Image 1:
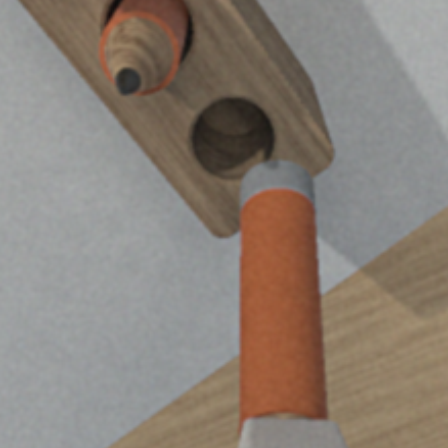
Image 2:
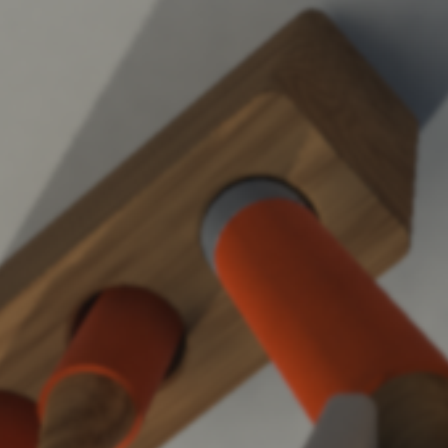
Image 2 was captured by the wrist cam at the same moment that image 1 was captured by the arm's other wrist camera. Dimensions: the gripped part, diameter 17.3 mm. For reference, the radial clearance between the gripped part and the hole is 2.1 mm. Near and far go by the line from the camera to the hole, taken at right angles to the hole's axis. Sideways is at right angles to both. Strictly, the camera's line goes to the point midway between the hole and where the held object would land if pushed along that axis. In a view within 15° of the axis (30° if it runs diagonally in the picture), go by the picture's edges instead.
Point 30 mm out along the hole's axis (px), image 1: (233, 180)
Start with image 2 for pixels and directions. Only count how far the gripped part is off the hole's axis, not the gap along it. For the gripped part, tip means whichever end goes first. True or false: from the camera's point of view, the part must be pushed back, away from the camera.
True
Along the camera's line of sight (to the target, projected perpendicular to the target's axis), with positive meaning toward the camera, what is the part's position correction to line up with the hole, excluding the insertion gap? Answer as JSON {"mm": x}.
{"mm": -10.7}
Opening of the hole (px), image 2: (261, 233)
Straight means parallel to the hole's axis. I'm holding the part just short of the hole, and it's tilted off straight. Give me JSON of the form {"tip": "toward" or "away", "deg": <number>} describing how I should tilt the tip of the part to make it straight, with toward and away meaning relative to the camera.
{"tip": "toward", "deg": 9.4}
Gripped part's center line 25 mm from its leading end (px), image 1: (279, 264)
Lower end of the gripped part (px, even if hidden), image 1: (277, 186)
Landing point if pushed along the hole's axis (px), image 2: (274, 178)
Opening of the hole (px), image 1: (233, 141)
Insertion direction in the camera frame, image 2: [0.00, -0.29, 0.96]
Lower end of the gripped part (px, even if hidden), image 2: (253, 230)
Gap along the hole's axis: 0.0252 m
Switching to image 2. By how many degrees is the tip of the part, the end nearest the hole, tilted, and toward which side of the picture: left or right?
21.0° to the left
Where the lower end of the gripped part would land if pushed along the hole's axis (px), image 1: (273, 153)
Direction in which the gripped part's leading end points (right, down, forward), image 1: [0.01, -0.83, 0.56]
